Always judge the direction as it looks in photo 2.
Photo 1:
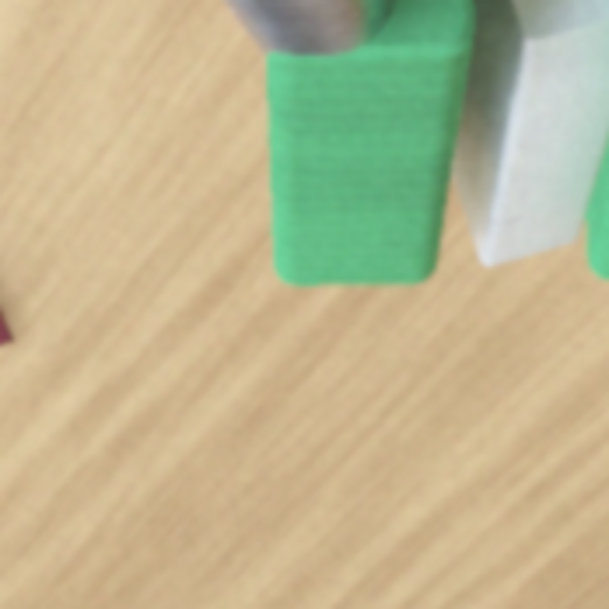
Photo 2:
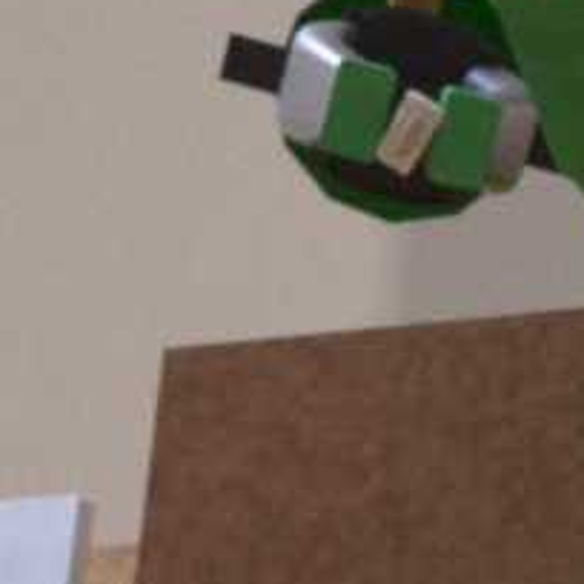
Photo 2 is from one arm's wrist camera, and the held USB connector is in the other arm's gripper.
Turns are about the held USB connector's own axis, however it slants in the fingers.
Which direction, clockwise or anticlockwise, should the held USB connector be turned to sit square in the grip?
anticlockwise
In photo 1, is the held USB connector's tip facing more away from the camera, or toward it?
away
